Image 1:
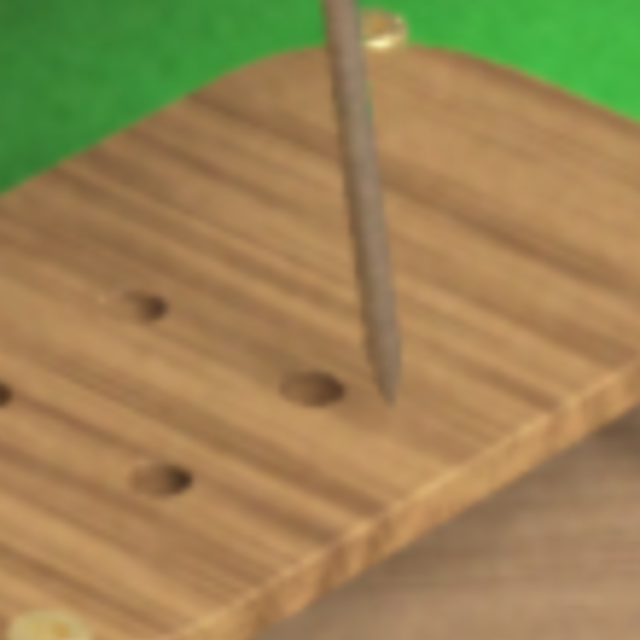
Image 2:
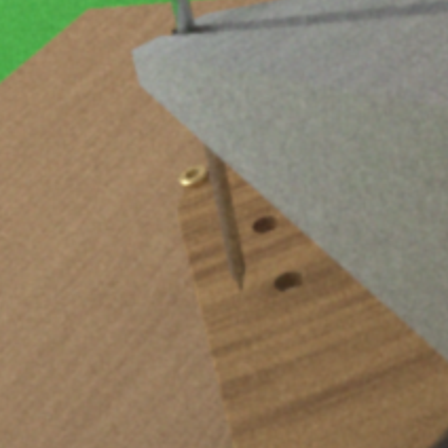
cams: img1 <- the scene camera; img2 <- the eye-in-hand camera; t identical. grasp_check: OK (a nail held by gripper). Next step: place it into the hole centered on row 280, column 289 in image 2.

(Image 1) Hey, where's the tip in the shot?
(390, 407)
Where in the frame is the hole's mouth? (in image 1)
(311, 388)
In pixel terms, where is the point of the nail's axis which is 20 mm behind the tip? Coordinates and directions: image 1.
(360, 165)
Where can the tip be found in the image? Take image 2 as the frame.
(241, 289)
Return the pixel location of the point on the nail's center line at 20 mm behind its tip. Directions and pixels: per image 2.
(220, 185)
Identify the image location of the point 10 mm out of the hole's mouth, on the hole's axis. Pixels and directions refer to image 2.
(274, 235)
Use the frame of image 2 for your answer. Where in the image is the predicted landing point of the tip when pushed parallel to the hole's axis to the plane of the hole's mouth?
(244, 296)
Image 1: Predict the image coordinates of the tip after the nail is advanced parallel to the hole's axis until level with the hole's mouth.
(390, 427)
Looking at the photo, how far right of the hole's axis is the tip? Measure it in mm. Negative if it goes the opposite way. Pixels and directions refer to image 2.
-7.8
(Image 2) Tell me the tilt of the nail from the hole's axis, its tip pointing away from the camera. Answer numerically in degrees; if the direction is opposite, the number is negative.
-4
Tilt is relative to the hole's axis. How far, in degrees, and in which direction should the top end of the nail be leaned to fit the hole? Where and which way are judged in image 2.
8° to the left
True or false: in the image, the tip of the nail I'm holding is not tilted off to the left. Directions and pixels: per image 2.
False
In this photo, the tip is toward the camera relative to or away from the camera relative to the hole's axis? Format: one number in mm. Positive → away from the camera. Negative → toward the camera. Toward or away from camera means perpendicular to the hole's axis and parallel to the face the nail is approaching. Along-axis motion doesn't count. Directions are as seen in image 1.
-5.1
